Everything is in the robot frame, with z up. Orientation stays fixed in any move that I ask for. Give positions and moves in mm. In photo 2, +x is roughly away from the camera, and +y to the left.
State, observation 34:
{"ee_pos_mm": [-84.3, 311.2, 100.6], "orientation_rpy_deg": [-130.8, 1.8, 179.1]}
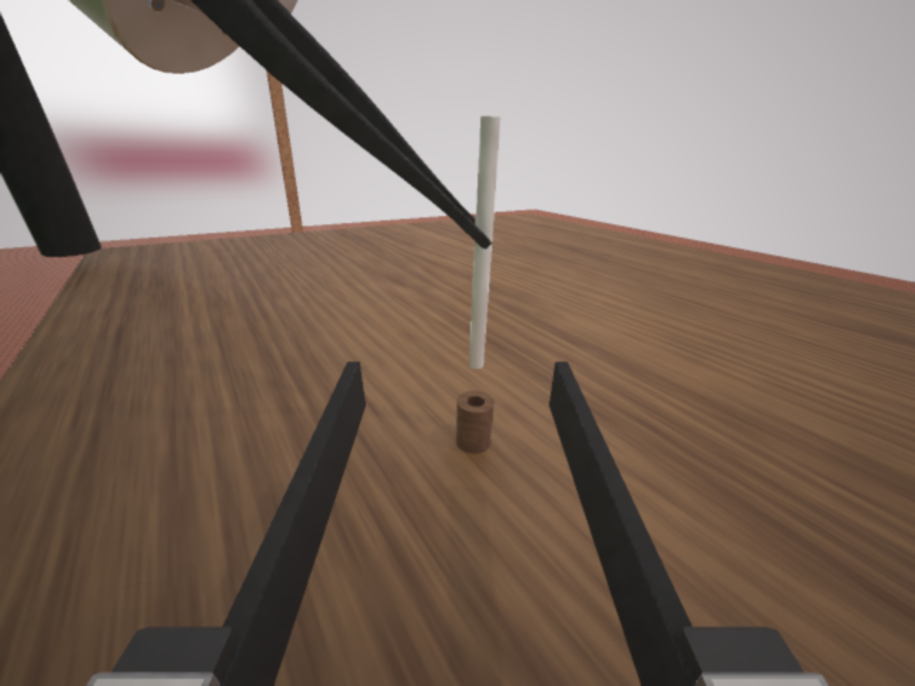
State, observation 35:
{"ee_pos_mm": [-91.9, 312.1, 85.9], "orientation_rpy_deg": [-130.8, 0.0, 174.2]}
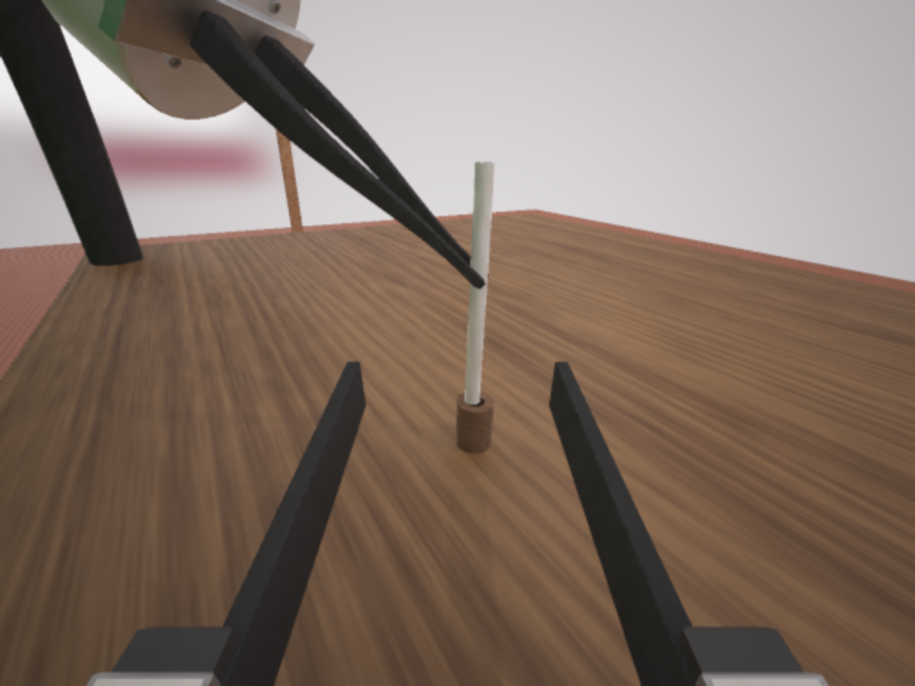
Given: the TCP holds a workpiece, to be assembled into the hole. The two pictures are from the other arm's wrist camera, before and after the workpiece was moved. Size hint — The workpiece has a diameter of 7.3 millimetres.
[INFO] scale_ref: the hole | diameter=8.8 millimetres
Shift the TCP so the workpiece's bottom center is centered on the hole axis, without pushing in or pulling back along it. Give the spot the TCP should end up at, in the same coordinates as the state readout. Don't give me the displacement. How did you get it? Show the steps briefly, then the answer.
Now at [-91.9, 312.1, 85.9]
Move by [-0.2, -1.8, 0.0]
x: -91.9 - 0.2 = -92.1
y: 312.1 - 1.8 = 310.3
z: 85.9 + 0.0 = 85.9
Answer: [-92.1, 310.3, 85.9]
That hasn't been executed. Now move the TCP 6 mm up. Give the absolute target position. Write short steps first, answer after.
Now at [-91.9, 312.1, 85.9]
Move by [0.0, 0.0, 6.0]
x: -91.9 + 0.0 = -91.9
y: 312.1 + 0.0 = 312.1
z: 85.9 + 6.0 = 91.9
Answer: [-91.9, 312.1, 91.9]
